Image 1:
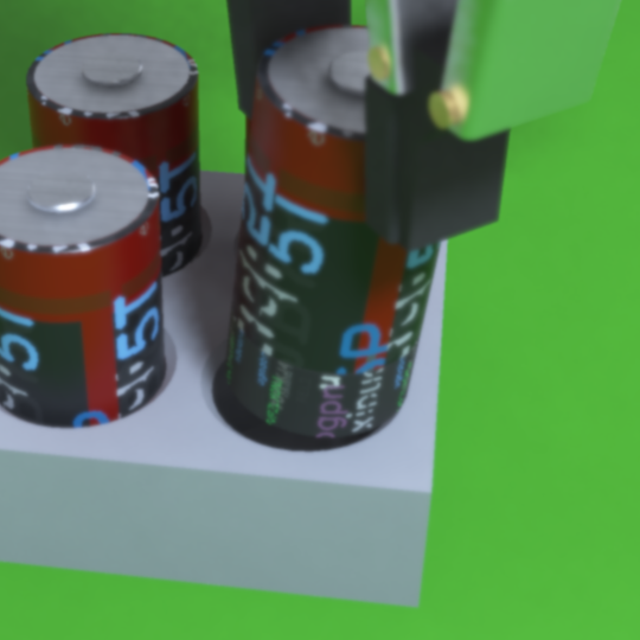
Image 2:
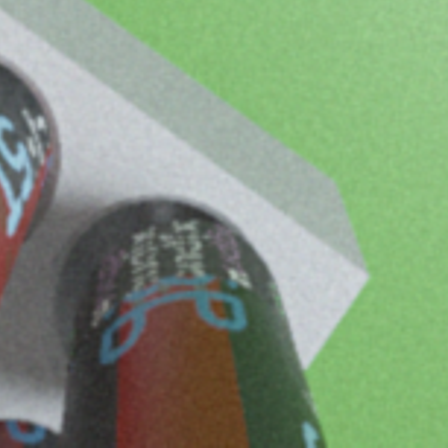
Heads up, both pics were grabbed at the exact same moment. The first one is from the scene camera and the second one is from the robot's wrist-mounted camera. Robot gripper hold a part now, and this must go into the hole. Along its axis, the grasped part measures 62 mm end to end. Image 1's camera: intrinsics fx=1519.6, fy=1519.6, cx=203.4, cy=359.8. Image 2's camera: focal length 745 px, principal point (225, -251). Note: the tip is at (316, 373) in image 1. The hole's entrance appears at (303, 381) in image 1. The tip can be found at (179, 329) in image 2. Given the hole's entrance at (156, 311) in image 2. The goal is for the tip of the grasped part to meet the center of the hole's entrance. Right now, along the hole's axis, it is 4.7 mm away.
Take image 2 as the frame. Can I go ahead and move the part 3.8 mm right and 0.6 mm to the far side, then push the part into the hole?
Not yet. That move goes the wrong way. Tilt the part's rear end 4.3 degrees left and 3.5 degrees to the far side, pivoting on its tip. Shift the part 3.8 mm left and 0.6 mm to the far side. Then slide it straight in.

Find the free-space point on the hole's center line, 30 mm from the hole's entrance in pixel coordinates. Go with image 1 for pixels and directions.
(308, 247)

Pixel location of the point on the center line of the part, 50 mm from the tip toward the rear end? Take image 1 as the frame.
(355, 139)

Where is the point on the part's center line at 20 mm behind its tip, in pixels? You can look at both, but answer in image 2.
(188, 432)

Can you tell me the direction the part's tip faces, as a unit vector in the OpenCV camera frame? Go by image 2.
[-0.12, 0.10, 0.99]

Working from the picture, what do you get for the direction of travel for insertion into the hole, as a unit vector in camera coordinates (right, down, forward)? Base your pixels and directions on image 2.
[-0.04, 0.04, 1.00]

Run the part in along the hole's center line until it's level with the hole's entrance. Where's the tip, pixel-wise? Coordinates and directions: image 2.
(180, 308)

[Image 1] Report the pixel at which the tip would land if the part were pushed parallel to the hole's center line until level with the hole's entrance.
(315, 392)
